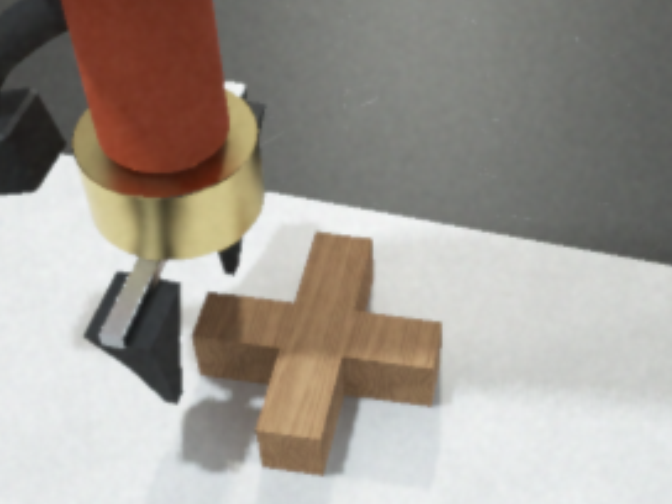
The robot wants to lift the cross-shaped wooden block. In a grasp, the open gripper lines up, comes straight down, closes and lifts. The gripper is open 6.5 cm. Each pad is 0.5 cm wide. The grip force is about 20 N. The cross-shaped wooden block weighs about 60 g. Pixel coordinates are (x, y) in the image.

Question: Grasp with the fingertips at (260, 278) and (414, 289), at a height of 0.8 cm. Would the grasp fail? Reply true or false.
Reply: false
